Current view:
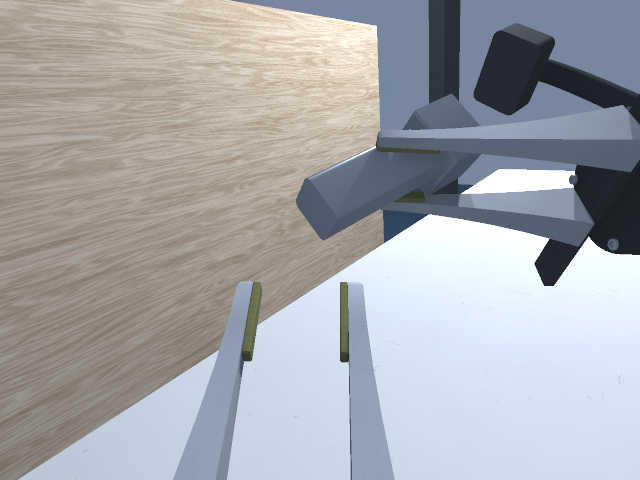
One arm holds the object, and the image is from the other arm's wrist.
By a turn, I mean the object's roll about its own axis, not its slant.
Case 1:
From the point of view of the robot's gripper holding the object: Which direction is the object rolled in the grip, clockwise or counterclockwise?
Counterclockwise

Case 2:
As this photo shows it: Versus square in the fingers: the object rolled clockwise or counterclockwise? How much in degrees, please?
Clockwise, 20°

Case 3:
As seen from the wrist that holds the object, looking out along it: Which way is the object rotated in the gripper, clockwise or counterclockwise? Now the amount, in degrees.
Counterclockwise, 20°

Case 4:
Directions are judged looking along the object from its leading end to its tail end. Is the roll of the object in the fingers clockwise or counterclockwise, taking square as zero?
Clockwise
